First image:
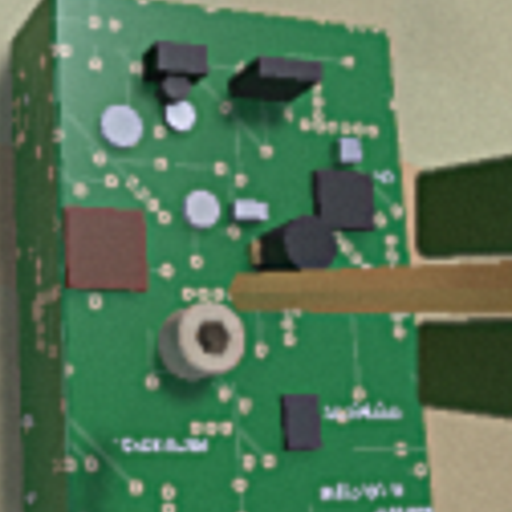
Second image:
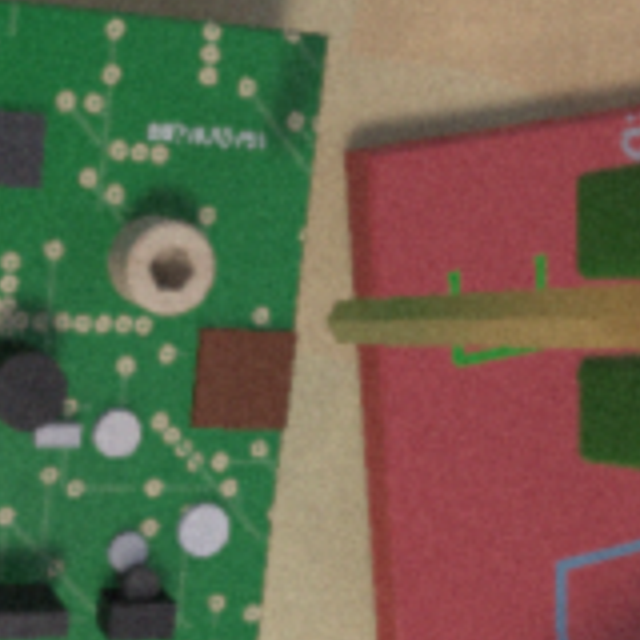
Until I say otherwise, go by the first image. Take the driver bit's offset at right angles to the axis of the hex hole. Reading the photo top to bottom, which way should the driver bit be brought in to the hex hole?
Toward the bottom

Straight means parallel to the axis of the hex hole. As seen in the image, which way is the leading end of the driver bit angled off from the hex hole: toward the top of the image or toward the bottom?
top

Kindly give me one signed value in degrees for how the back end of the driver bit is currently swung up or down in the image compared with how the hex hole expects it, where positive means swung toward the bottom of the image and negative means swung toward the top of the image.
+10°

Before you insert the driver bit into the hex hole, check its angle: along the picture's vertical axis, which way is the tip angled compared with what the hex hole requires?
Up

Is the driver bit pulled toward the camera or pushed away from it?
pulled

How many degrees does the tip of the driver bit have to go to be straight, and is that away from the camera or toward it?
3°, toward the camera

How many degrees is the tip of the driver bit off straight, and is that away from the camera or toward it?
3°, away from the camera

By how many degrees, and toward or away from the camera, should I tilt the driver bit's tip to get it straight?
3 degrees, toward the camera.
